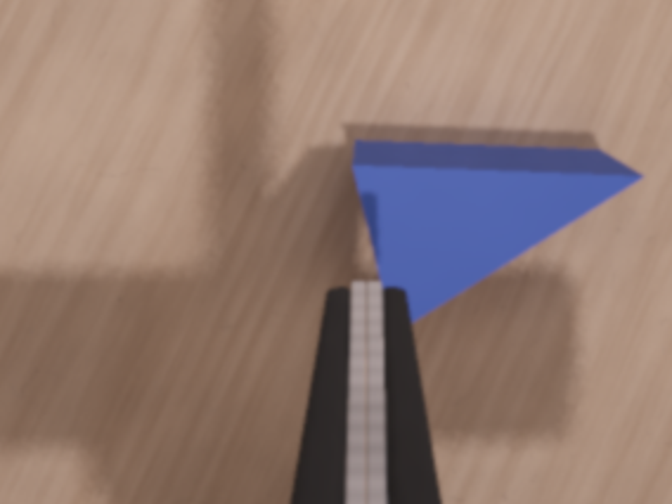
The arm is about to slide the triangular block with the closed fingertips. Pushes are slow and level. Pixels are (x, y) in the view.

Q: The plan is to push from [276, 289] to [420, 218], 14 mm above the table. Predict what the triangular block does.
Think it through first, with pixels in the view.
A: In the view, it goes mostly right.
The center of mass is at [456, 205].
The push's line passes through the center of mass.
Pushing right, through the center of mass, slides it with almost no turn.
Answer: It slides along with almost no turn.
